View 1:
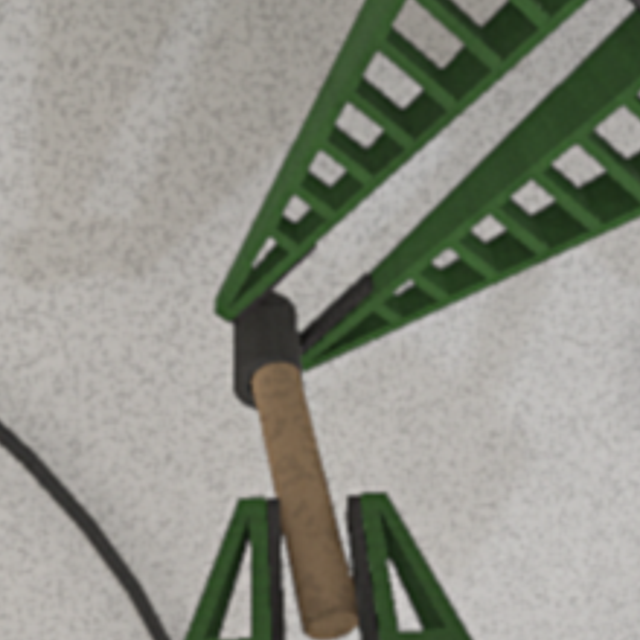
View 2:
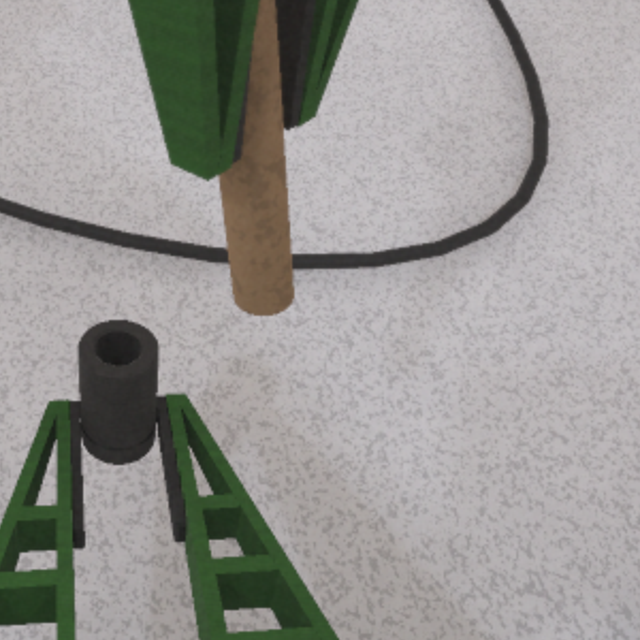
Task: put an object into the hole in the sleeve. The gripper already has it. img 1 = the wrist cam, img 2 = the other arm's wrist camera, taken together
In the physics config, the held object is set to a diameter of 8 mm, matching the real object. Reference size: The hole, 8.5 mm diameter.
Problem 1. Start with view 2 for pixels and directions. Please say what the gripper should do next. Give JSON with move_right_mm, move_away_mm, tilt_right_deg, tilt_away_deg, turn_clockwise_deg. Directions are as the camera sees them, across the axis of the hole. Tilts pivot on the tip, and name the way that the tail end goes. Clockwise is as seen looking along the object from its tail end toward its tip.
{"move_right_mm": -21.7, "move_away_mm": 17.7, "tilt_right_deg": 10, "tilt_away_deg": 2, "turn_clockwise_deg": 0}
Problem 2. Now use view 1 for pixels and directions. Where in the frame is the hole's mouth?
x=267, y=386
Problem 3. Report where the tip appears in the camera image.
x=275, y=377
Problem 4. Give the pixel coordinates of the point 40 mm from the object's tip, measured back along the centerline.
x=327, y=605
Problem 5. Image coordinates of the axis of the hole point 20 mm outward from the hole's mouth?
x=270, y=460
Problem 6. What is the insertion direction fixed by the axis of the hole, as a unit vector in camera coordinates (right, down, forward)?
[-0.05, -0.53, 0.85]
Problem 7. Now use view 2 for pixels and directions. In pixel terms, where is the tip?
x=263, y=297
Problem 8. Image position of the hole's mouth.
x=118, y=345
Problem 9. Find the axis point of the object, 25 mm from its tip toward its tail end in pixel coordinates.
x=248, y=136
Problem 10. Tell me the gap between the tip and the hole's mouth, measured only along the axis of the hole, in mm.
28 mm
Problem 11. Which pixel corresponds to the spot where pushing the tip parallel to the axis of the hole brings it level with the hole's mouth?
x=244, y=440
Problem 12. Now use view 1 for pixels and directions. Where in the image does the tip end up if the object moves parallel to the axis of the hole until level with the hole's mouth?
x=270, y=275
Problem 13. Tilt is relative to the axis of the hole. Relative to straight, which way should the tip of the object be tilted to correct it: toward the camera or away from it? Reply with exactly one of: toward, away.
away
